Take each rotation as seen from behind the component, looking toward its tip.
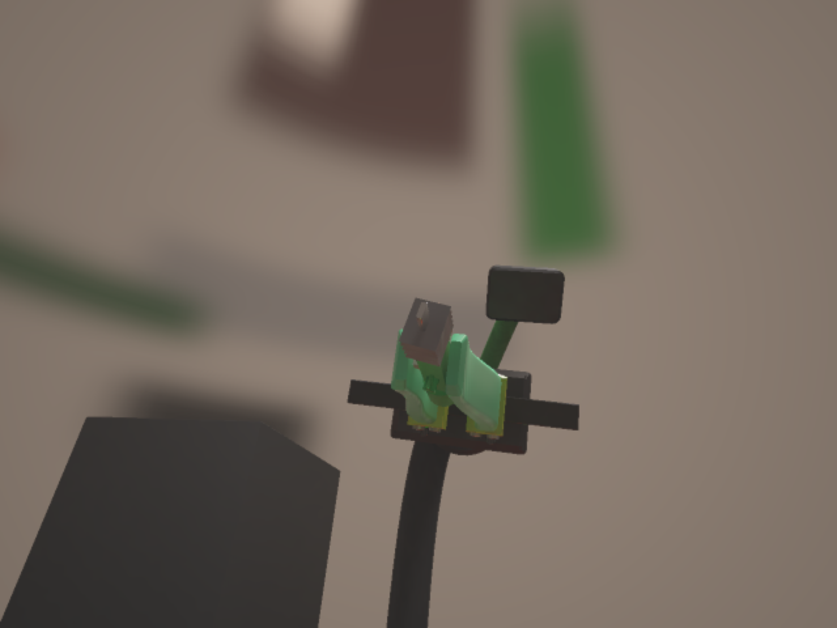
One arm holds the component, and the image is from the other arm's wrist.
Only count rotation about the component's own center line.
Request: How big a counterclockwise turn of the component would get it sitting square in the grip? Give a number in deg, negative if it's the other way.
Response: -10
